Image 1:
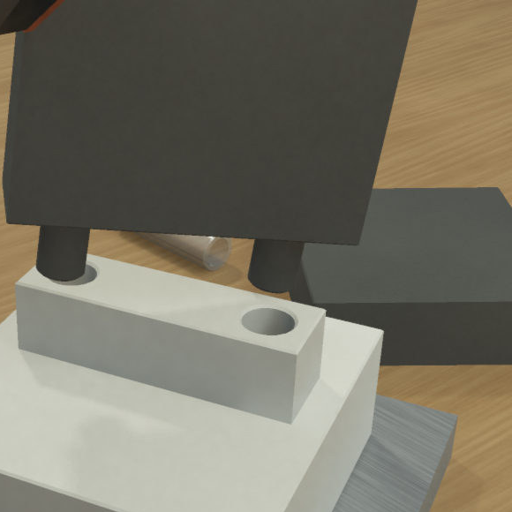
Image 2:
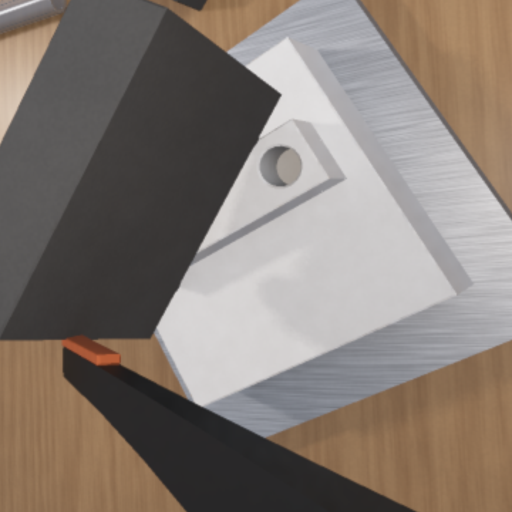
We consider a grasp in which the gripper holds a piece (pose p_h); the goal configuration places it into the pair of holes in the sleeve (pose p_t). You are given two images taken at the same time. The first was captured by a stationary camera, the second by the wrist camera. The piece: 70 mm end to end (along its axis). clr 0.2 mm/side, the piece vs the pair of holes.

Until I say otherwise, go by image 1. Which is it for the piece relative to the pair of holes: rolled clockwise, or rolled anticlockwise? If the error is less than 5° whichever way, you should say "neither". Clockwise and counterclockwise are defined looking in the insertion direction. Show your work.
Across its tip, its midline runs from [36, 270] to [293, 284]
Matched to the pair of holes, that would run from [52, 239] to [291, 318]
So it's rolled about 33° anticlockwise
Answer: anticlockwise
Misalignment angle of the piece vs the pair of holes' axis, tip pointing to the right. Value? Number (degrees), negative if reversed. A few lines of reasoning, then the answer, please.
Tip at [166, 277]
30 mm back along its center line: [193, 113]
If it were straight, that would be at [169, 116]
The difference has a component of 24.3 px to the right
At about 6.21 px/mm, that's 24.3 / 6.21 = 3.9 mm
Its back end leans asin(3.9 / 30) = 7° that way, so its tip points to the left
Answer: -7
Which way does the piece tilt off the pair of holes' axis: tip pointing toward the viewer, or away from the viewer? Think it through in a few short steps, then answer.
Tip at [166, 277]
30 mm back along its center line: [193, 113]
If it were straight, that would be at [169, 116]
The difference has a component of 4.4 px away from the viewer
At about 2.36 px/mm, that's 4.4 / 2.36 = 1.9 mm
Its back end leans asin(1.9 / 30) = 4° that way, so its tip points toward the viewer
Answer: toward
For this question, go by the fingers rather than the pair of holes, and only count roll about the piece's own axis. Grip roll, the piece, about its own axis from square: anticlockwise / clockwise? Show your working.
Across its tip, its midline runs from [36, 270] to [293, 284]
Square in the fingers, that would run from [52, 297] to [269, 260]
So it's rolled about 25° clockwise
Answer: clockwise
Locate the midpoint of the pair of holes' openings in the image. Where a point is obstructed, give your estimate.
[166, 294]
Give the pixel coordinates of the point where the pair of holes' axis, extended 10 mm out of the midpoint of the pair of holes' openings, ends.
[167, 244]
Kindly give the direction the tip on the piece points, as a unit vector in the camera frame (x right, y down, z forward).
[-0.12, 0.89, 0.44]
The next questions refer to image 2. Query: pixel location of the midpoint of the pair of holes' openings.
[209, 207]
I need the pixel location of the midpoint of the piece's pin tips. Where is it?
[202, 208]
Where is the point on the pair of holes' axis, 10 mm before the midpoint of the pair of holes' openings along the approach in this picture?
[191, 208]
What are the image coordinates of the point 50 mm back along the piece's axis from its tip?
[99, 175]
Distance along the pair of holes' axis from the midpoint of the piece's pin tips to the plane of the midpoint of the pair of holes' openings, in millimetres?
3.4 mm
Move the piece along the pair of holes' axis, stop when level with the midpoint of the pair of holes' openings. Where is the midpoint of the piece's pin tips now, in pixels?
[208, 207]
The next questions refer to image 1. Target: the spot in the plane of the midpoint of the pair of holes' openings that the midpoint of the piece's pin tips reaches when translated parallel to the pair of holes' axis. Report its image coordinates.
[166, 294]
